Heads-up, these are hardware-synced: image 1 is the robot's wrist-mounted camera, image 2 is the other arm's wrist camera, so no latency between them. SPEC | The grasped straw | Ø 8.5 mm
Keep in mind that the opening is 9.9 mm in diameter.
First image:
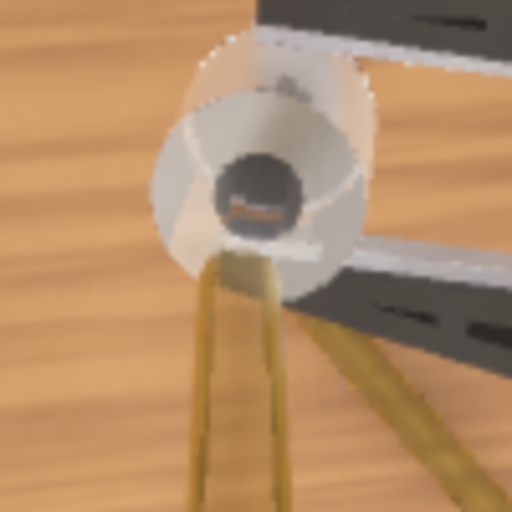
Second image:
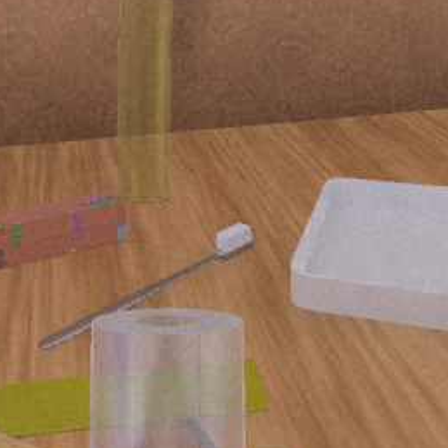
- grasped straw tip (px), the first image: (239, 287)
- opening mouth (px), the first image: (258, 197)
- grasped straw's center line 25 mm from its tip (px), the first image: (239, 379)
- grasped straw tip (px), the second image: (143, 199)
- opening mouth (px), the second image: (167, 320)
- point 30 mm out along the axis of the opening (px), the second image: (166, 126)
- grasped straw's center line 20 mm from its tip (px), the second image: (144, 74)
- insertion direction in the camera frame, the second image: [0.01, 0.99, -0.16]
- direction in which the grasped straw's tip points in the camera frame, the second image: [-0.01, 1.00, -0.07]
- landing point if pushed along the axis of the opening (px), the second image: (143, 320)
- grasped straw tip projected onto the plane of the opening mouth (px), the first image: (254, 230)
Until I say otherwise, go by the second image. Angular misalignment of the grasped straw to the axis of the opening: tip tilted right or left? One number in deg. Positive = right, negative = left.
-1
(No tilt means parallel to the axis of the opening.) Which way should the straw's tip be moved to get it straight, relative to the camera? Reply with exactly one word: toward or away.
toward
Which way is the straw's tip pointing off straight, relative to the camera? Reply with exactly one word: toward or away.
away
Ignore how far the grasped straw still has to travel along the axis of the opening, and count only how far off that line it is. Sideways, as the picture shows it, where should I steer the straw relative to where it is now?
Further right
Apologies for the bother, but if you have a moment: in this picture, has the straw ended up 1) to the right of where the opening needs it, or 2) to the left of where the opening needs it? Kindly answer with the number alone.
2
